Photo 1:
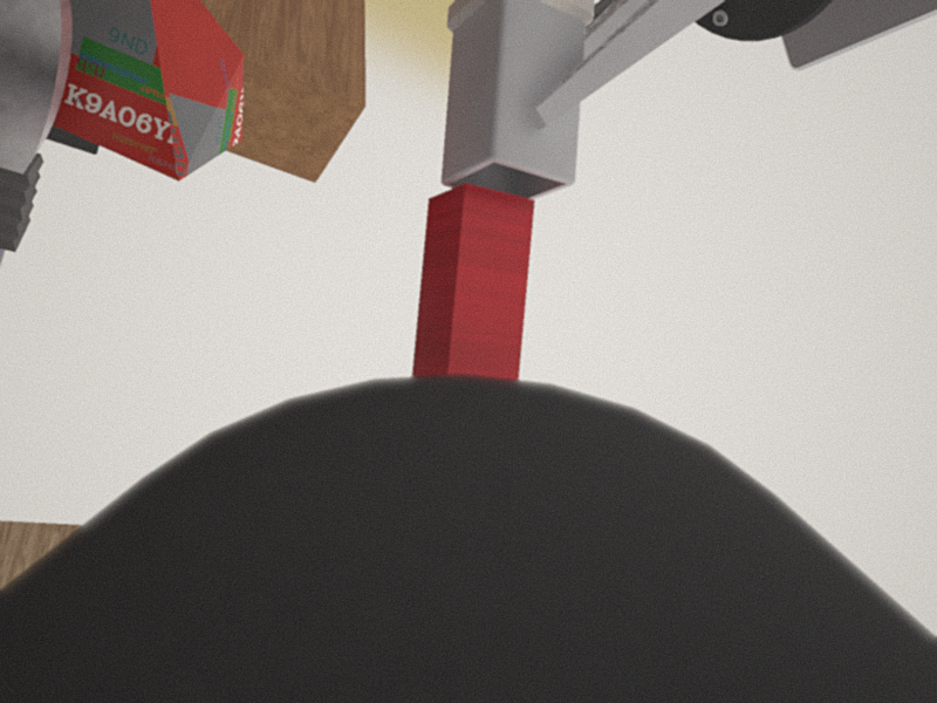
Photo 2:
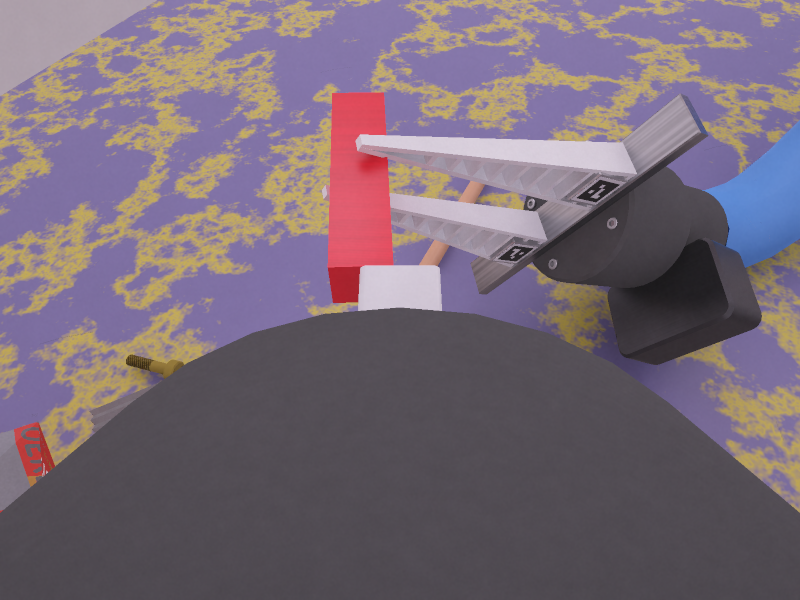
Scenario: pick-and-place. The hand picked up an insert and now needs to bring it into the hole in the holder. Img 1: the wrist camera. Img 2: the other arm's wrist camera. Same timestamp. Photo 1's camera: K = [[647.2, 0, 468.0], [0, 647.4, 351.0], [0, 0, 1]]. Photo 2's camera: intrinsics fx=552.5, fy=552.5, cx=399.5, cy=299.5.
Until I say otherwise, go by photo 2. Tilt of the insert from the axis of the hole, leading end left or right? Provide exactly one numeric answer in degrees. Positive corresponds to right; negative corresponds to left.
3
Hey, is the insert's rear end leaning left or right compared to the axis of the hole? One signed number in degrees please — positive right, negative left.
-3
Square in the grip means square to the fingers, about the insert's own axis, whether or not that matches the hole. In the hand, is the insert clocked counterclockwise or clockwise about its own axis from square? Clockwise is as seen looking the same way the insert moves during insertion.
Clockwise
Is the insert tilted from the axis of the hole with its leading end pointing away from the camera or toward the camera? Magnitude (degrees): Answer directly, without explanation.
1 degree away
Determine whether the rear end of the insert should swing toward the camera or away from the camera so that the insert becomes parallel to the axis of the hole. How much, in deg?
1 degree away
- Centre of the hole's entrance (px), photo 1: (506, 184)
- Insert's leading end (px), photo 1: (480, 199)
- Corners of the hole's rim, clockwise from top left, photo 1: (448, 184), (494, 162), (566, 183), (516, 202)
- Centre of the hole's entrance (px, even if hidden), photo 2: (399, 287)
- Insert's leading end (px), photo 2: (361, 285)
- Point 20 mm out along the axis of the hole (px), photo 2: (399, 235)
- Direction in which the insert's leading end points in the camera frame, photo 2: [0.05, 0.84, -0.54]
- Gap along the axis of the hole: 1 mm
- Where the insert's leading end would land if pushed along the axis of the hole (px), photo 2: (361, 287)
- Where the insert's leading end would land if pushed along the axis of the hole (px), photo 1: (480, 196)
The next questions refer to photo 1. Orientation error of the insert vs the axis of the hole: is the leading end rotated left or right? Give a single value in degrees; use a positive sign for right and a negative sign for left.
1
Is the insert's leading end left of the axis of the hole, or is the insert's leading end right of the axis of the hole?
Left
